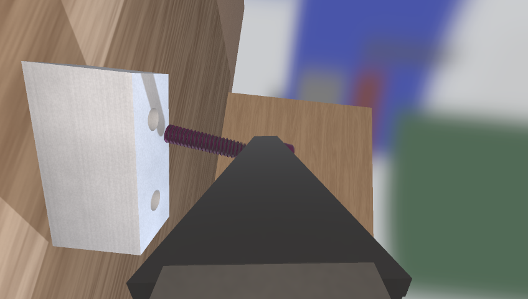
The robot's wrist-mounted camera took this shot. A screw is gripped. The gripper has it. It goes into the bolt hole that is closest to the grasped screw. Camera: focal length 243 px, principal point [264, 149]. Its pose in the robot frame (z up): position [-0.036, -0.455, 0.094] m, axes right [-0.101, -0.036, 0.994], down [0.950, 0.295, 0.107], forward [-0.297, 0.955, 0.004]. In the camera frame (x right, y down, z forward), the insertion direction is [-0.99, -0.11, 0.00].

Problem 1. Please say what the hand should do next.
Swing the screw's tail end 8° toward the top of the picture, pivoting on its tip. Move the screw 6.0 mm toward the top of the picture and 11.8 mm to the near side. Then slide it straight in.
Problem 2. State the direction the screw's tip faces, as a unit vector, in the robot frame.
[-0.12, -0.05, -0.99]
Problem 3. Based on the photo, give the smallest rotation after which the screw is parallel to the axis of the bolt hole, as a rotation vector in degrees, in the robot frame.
[3, -7, 0]
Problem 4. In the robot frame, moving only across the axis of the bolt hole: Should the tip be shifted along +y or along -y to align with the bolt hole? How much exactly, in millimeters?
13.2 mm -y
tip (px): [167, 133]
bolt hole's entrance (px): [153, 119]
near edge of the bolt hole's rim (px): [147, 118]
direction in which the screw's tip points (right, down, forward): [-0.97, -0.24, -0.02]
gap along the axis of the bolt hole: 2.6 mm
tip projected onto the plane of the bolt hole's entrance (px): [162, 132]
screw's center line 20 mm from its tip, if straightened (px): [206, 137]
